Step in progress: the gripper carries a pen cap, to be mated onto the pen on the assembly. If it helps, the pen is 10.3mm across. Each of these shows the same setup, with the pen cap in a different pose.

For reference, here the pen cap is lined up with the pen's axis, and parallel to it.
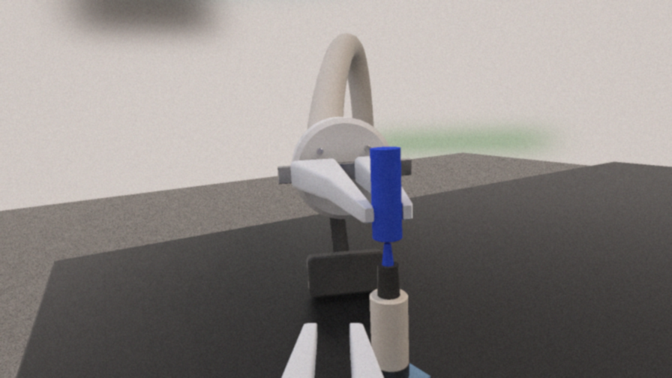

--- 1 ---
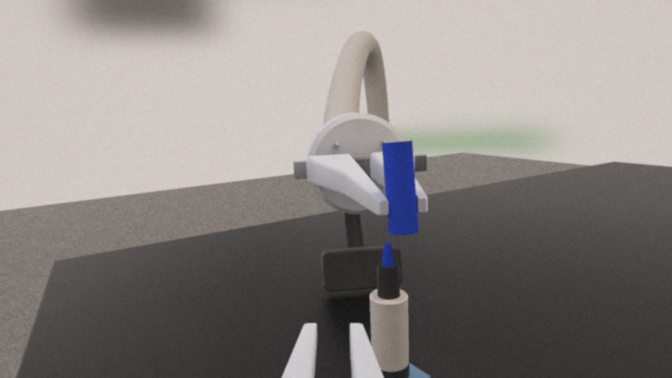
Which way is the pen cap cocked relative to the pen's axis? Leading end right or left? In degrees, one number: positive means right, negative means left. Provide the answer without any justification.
3
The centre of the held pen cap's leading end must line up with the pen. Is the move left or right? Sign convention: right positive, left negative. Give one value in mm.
-7.0
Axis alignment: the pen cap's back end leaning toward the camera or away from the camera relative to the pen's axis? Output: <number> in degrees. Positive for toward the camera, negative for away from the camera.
-5
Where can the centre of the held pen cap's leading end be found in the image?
(403, 231)
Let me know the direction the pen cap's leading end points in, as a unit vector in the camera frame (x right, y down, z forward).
[0.09, 0.99, 0.10]

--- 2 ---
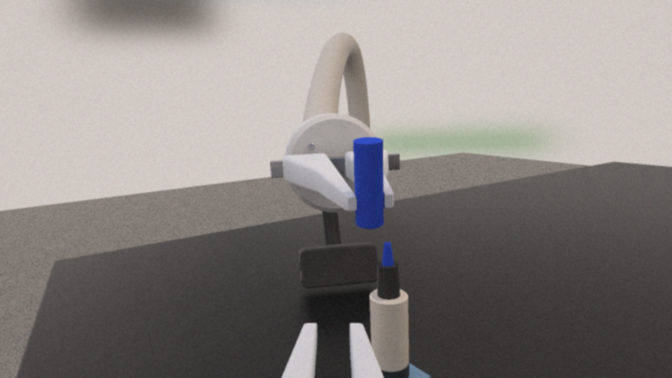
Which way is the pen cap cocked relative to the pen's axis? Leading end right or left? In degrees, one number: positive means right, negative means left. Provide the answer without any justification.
-1
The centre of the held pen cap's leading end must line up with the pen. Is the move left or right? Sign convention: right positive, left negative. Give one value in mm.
7.6
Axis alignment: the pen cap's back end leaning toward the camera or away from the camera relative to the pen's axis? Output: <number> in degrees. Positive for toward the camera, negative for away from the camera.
9
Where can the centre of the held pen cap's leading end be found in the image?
(369, 223)
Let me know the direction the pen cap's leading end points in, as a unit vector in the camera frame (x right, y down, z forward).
[0.05, 0.94, 0.34]

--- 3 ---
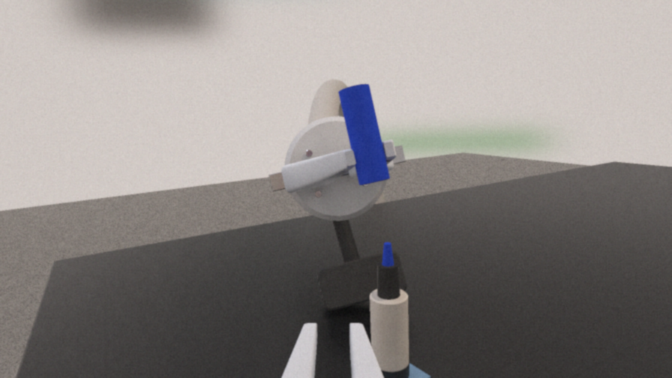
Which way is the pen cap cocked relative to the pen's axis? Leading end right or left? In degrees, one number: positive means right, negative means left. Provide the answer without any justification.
11
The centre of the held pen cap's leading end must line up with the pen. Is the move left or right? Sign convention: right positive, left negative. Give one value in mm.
4.7
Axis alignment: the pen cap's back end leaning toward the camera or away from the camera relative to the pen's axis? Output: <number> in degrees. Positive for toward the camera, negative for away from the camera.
-9
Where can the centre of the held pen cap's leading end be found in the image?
(374, 182)
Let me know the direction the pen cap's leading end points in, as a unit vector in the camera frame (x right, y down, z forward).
[0.22, 0.98, 0.02]

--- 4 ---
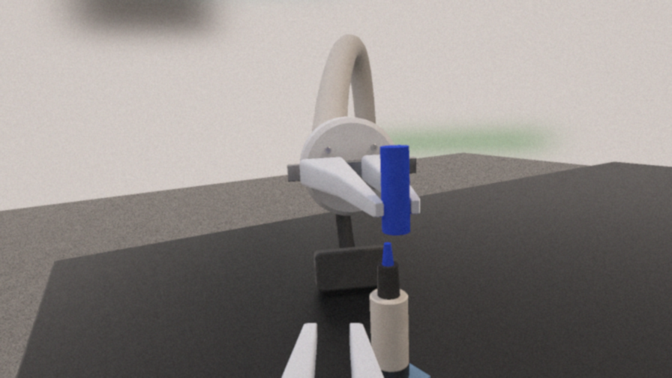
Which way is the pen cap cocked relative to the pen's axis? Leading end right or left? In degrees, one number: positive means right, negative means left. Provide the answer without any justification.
0
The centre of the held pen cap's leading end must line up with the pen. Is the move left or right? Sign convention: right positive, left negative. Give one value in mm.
-4.0
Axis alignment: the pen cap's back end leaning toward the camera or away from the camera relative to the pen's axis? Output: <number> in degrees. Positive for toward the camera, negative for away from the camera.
0
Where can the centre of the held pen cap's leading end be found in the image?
(396, 231)
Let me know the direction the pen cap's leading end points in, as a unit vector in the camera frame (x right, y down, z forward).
[0.05, 0.98, 0.19]

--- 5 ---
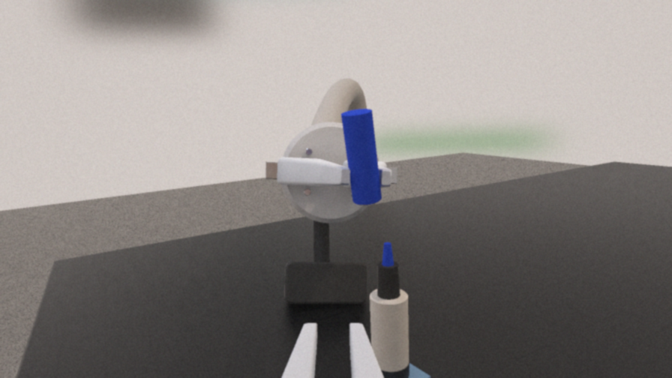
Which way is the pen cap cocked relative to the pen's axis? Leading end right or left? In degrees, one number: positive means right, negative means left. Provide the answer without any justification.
5
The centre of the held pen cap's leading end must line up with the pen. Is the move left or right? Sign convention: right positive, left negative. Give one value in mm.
8.3
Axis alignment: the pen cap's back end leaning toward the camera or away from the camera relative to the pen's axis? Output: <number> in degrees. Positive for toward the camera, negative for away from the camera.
9
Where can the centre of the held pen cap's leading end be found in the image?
(367, 199)
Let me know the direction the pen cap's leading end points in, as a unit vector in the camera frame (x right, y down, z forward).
[0.14, 0.93, 0.34]
